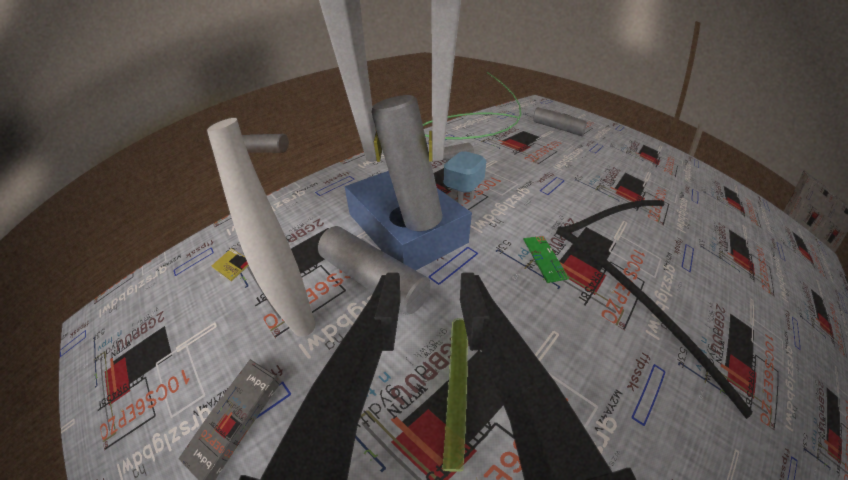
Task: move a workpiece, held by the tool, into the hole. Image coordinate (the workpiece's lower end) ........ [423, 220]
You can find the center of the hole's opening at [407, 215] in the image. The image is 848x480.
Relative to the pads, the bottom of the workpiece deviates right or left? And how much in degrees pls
11° right
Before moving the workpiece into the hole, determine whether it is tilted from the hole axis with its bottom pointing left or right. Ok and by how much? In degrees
11° right
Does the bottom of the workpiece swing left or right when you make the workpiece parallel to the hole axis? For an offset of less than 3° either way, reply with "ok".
left
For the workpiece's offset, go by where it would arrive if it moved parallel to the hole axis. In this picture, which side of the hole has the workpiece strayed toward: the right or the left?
It has strayed toward the right.
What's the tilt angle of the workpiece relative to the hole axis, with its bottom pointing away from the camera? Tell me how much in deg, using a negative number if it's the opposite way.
-1
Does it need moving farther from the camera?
Yes.
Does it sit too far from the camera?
No.
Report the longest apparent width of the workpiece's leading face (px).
34
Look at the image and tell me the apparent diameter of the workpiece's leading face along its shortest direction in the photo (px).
20
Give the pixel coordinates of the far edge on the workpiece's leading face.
[423, 210]
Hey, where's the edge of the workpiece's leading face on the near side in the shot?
[424, 230]
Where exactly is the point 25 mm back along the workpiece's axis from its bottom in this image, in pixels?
[415, 188]
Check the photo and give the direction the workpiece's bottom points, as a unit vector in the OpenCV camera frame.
[0.20, 0.75, 0.63]
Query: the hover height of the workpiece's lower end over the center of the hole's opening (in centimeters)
0.24
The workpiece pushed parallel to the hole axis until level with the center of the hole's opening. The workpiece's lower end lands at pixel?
[423, 223]
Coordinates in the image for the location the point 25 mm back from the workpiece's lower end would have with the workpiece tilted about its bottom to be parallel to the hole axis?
[423, 188]
